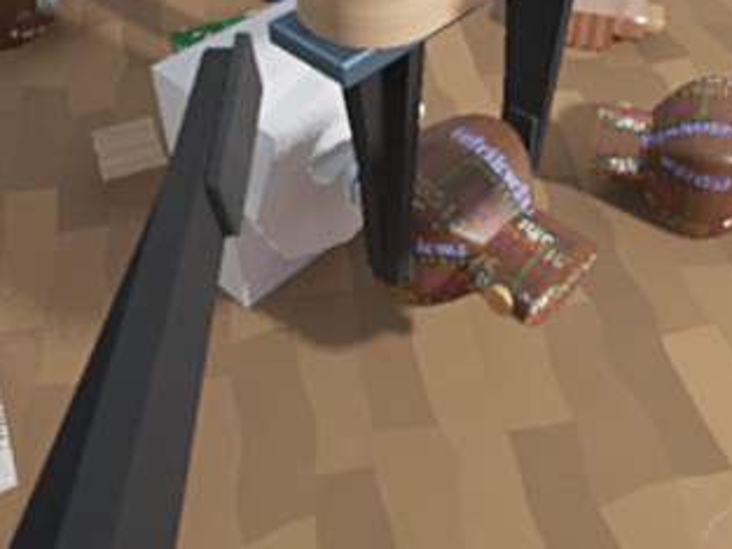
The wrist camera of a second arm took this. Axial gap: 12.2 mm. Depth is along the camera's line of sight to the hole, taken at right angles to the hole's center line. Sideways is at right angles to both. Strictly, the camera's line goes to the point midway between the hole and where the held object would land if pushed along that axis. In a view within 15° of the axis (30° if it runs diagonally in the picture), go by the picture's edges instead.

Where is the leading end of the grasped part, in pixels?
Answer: x=376, y=162

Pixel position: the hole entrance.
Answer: x=349, y=143

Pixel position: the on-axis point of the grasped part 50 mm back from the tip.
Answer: x=502, y=244

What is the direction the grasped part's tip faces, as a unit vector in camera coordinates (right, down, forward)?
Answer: [-0.75, -0.43, 0.50]

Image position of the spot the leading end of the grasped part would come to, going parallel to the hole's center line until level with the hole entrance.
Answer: x=348, y=144

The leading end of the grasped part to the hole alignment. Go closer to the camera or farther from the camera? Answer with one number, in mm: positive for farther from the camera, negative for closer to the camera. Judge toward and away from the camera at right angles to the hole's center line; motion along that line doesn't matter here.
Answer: 0.0
